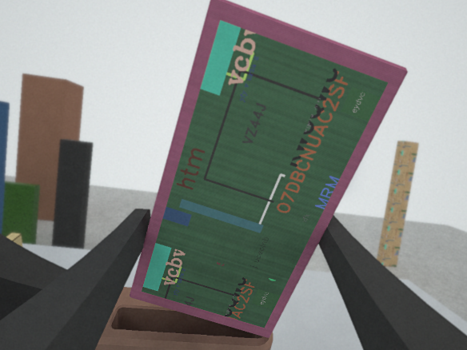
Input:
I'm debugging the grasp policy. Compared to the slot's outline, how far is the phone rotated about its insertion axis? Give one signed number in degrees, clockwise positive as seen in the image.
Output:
5°
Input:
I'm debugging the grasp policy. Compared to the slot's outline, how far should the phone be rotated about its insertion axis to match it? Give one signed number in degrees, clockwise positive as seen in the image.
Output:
-5°
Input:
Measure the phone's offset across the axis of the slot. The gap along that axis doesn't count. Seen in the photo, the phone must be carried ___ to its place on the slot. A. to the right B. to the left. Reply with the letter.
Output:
B
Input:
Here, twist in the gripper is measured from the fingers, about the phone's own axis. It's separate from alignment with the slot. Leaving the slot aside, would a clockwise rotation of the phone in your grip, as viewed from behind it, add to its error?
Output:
Yes
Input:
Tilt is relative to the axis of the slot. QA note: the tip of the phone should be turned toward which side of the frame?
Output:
Right
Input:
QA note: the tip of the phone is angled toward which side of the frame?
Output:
Left
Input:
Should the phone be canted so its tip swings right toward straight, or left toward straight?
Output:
Right
